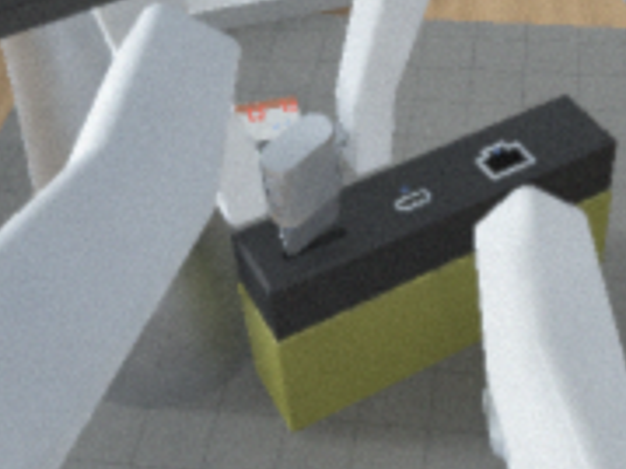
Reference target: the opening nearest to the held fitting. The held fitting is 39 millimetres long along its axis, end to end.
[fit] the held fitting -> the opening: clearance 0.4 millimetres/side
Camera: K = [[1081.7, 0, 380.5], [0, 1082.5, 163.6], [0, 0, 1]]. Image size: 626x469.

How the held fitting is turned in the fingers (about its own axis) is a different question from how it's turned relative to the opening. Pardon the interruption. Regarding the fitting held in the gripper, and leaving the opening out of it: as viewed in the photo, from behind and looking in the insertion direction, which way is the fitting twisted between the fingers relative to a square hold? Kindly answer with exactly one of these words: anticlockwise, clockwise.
anticlockwise
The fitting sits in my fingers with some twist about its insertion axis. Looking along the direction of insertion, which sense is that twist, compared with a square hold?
Counterclockwise
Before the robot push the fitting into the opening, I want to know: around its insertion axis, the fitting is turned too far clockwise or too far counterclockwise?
Too far counterclockwise
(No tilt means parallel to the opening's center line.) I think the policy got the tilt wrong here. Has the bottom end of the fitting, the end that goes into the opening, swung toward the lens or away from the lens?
away
